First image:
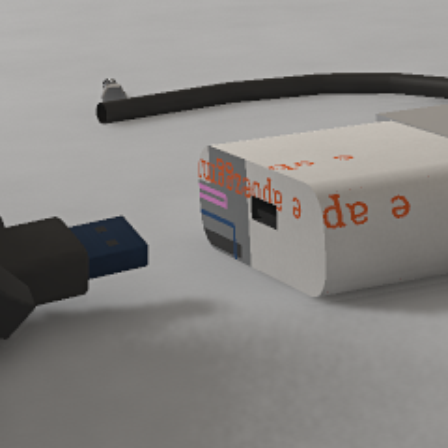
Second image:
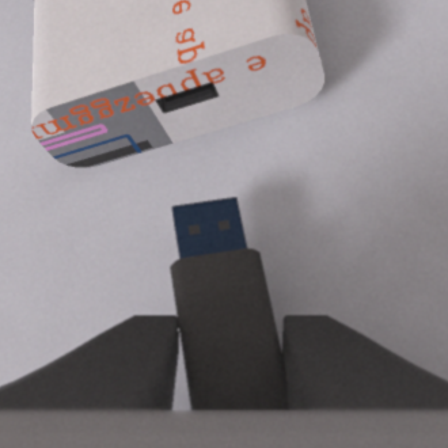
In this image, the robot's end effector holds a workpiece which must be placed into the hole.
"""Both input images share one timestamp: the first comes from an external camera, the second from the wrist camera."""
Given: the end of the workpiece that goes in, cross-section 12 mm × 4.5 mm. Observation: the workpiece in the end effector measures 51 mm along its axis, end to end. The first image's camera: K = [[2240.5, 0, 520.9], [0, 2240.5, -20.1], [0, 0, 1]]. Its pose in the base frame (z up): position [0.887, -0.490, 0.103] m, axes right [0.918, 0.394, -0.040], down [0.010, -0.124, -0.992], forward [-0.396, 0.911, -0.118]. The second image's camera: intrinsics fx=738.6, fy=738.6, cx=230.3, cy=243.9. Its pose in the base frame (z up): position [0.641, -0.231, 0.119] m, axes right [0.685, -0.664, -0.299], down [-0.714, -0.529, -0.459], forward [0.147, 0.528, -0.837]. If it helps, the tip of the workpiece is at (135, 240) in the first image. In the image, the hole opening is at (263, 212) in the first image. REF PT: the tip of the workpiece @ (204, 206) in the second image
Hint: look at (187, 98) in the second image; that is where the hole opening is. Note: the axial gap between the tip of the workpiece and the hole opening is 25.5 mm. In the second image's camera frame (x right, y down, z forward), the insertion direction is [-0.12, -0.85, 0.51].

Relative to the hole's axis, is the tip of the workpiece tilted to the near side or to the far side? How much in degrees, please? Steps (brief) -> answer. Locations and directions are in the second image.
If it were straight, the workpiece would be seen about 56° from end-on
It's seen about 59° from end-on
Its tail end leans 59 - 56 = 3° to the far side, so its tip points to the near side
So: near side, 3°
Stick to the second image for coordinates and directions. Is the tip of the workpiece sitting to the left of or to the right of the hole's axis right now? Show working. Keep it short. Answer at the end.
Tip at (204, 206), hole at (187, 98)
Gap along the axis ≈ 25.5 mm
Pushed straight in, it lands at (191, 101)
Its miss has a component of 3.8 px right
Scale that way ≈ 5.02 px/mm
Offset = 3.8 / 5.02 = 0.8 mm
So: right
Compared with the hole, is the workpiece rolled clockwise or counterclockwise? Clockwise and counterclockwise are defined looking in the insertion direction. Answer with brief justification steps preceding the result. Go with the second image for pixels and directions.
Across its tip, its midline runs from (171, 211) to (236, 202)
Matched to the hole, that would run from (174, 216) to (235, 197)
So it's rolled about 17° clockwise
So: clockwise
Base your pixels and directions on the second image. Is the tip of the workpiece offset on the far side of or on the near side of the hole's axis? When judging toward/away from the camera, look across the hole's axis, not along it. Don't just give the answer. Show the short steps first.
The second image: tip at (204, 206), hole at (187, 98)
The first image: tip at (135, 240), hole at (263, 212)
Let g be the gap along the axis, d the offset away from the second image's camera, and s the offset to the right in the second image
s ≈ 0.8 mm
In the second image it looks 19.7 mm out along the axis: 0.74 g + 0.67 d = 19.7
In the first image it looks 1.4 mm across the axis (down is positive): 0.88 d + 0.48 s = 1.4
Solving: g = 25.6 mm, d = 1.2 mm
So: far side
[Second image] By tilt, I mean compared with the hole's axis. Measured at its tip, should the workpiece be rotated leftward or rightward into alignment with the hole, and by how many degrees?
Rightward, 3°
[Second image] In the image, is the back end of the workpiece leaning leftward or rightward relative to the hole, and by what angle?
Rightward, 3°
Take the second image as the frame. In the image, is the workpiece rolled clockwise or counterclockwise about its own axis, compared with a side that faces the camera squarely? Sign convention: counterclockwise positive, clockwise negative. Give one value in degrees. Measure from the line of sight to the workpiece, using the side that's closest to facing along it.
-4
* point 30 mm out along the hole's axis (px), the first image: (110, 236)
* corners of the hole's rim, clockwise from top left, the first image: (250, 194), (276, 205), (277, 230), (251, 219)
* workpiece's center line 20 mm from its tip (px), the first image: (30, 264)
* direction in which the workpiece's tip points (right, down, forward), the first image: [0.84, -0.15, 0.51]
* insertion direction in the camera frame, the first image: [0.87, -0.09, 0.49]
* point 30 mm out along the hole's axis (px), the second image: (202, 224)
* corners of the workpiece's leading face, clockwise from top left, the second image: (171, 205), (237, 195), (236, 208), (172, 217)
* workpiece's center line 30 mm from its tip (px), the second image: (232, 361)
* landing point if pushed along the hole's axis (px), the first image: (265, 219)
